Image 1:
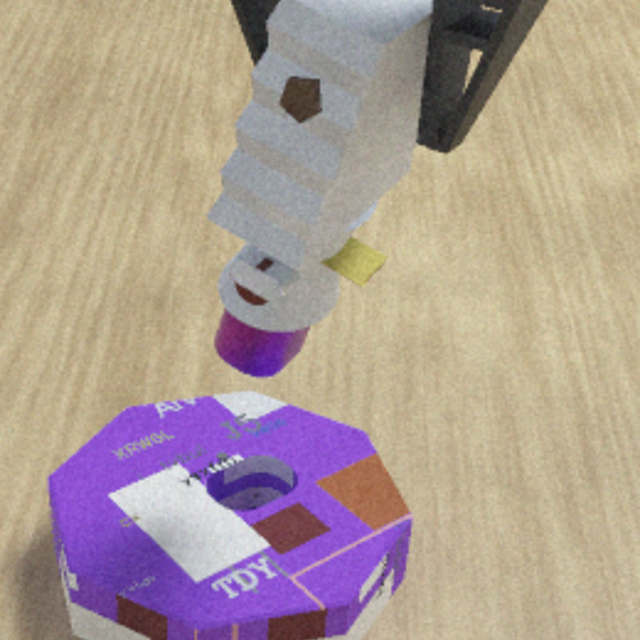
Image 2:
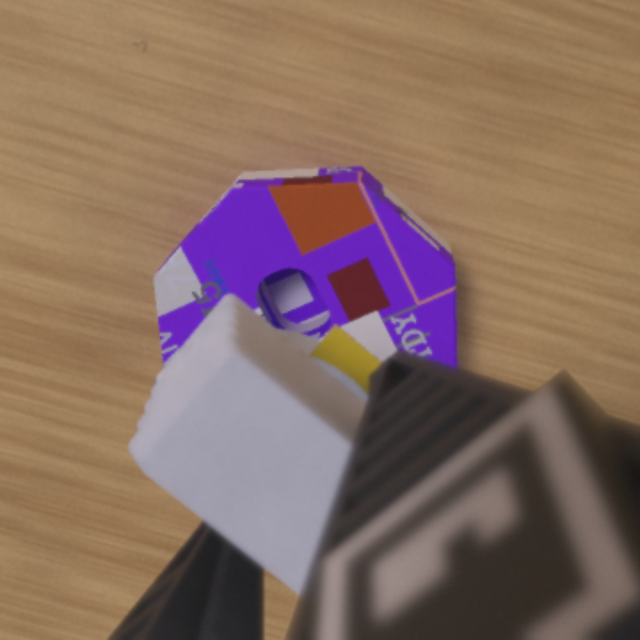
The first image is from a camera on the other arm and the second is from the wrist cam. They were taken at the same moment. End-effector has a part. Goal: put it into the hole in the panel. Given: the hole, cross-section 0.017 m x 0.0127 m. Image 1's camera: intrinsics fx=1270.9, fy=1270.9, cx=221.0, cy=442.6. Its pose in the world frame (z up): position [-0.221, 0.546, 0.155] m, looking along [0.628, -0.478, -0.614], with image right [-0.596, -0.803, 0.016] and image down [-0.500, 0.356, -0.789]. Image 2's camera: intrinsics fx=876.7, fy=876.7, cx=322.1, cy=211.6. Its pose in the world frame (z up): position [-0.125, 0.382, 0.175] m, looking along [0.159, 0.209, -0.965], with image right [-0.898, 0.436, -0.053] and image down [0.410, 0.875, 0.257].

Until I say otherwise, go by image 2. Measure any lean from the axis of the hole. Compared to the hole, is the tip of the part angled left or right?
Left.
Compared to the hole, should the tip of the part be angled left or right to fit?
Right.
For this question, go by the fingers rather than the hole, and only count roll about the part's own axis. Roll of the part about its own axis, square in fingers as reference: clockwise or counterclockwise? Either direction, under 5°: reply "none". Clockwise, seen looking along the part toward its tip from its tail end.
counterclockwise
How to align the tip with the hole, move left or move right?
left
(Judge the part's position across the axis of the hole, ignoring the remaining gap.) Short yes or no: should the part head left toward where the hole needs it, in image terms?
Yes
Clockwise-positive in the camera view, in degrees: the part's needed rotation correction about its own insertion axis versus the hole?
24°
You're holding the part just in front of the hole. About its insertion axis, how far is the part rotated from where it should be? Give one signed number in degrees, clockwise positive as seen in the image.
-24°
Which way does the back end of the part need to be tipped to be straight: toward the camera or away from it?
The back end needs to be tipped away from the camera.
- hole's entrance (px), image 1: [251, 482]
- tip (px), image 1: [257, 345]
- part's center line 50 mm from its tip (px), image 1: [358, 76]
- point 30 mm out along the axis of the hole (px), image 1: [257, 344]
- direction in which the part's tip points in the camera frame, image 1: [-0.26, 0.69, 0.67]
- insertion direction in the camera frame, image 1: [-0.02, 0.79, 0.61]
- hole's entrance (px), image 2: [293, 307]
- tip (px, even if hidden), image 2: [293, 379]
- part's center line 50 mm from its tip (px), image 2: [321, 478]
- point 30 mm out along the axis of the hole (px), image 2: [278, 371]
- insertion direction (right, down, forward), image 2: [0.05, -0.26, 0.96]
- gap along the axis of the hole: 31.5 mm
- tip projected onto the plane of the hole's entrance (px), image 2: [306, 310]
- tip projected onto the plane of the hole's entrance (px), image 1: [251, 492]
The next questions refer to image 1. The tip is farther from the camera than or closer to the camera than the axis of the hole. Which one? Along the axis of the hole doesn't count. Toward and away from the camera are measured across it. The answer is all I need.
closer
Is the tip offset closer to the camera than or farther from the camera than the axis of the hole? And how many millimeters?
closer, 2.8 mm
